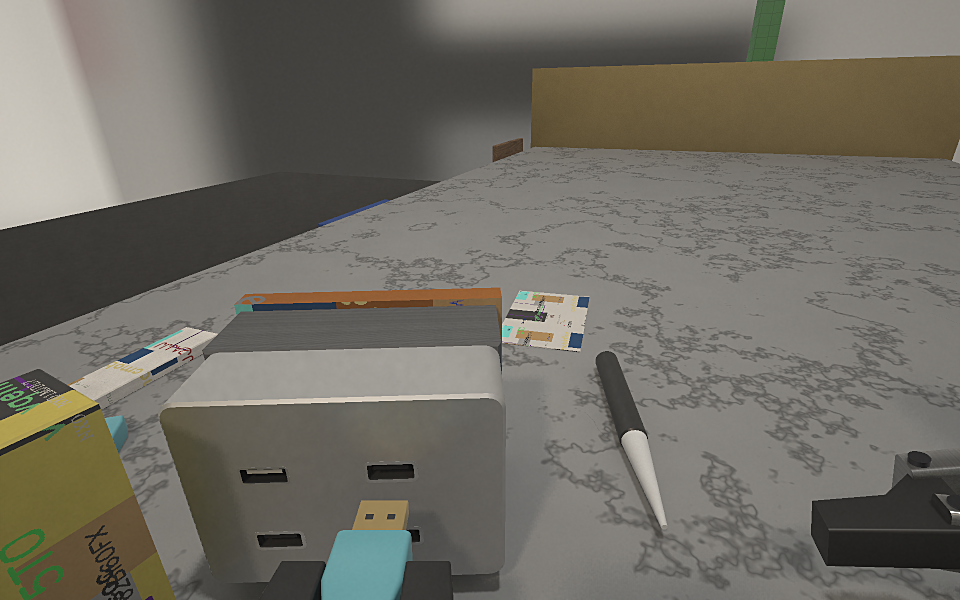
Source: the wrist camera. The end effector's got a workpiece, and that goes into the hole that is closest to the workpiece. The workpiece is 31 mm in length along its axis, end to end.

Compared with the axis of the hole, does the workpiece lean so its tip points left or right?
Right
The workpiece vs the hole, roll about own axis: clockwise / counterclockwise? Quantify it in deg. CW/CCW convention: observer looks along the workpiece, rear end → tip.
1 degree clockwise
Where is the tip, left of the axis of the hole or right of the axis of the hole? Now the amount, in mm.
0.3 mm right
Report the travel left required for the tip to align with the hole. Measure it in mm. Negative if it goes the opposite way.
0.3
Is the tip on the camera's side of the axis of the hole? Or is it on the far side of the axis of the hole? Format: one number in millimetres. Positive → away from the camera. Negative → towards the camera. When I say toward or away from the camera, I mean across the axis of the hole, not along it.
1.0
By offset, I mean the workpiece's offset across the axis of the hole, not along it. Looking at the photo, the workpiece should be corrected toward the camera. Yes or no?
Yes
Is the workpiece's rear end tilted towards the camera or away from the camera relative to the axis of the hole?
Towards
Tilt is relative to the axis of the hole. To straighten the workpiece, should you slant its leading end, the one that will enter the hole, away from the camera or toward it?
toward
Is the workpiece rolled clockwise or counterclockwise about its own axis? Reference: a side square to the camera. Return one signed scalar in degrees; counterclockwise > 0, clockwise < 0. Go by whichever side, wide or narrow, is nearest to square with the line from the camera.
15
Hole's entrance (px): [390, 471]
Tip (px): [385, 506]
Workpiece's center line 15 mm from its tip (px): [373, 555]
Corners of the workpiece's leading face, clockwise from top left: [361, 499], [408, 499], [409, 513], [362, 513]
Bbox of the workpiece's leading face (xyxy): [361, 499, 409, 513]
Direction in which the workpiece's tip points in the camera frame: [0.00, -0.34, 0.94]
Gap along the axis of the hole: 11.2 mm
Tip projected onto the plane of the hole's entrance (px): [391, 474]
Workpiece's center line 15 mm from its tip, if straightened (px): [375, 558]
